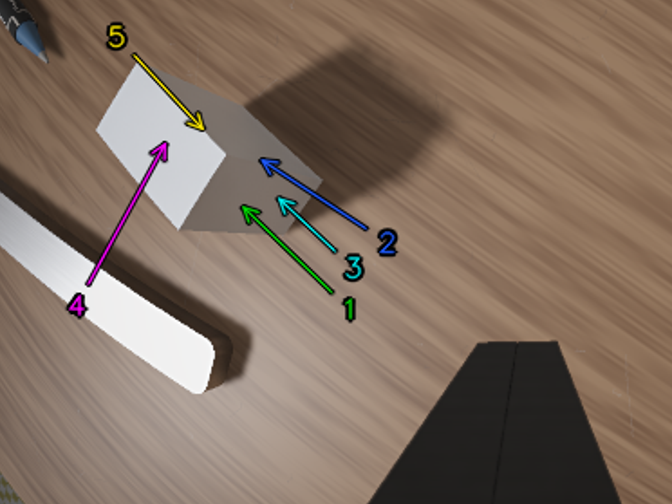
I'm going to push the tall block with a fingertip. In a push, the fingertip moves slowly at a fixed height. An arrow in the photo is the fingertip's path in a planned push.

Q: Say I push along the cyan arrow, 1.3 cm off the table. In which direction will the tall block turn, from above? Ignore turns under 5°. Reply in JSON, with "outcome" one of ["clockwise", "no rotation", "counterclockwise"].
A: {"outcome": "no rotation"}
